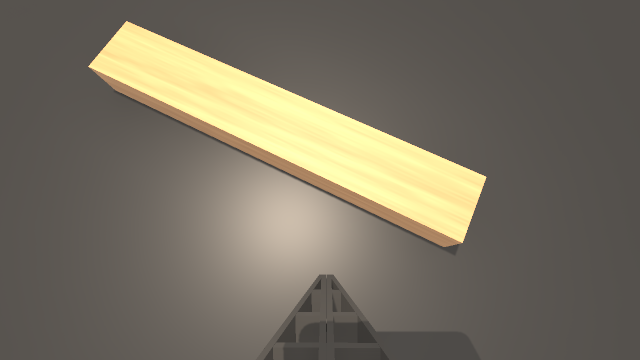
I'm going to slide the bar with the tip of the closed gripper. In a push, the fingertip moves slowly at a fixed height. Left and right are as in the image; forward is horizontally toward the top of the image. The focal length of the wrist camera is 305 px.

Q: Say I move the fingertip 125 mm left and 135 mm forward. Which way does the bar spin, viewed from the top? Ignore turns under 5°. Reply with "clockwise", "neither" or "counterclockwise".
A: clockwise

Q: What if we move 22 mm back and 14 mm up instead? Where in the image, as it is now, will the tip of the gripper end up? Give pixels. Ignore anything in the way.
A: (326, 334)

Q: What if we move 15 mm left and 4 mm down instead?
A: (296, 282)

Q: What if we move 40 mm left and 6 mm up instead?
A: (244, 282)
